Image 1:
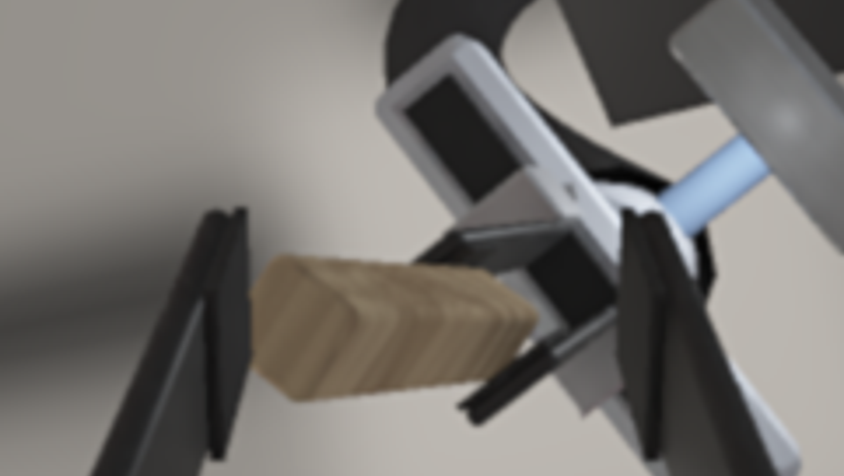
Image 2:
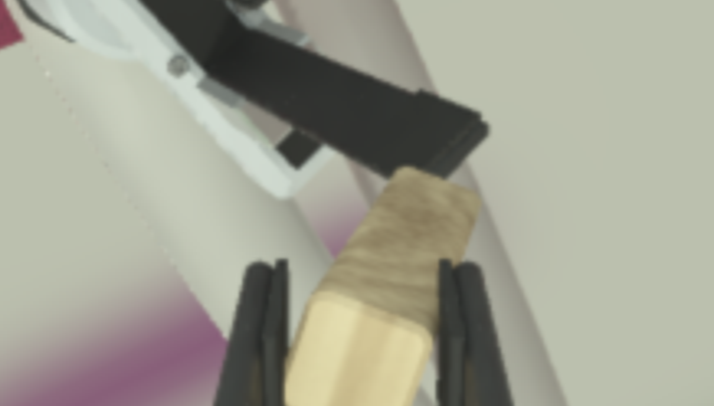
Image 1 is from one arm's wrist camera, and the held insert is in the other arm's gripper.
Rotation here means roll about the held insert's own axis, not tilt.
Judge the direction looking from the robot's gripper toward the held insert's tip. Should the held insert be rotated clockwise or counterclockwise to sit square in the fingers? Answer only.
Counterclockwise

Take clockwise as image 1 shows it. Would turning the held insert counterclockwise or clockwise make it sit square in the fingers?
Clockwise

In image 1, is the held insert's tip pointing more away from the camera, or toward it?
Toward

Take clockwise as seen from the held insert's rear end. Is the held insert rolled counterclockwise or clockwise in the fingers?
Clockwise

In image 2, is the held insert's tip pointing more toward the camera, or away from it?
Away

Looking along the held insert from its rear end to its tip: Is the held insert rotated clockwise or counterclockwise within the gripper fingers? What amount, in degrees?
Clockwise, 19 degrees
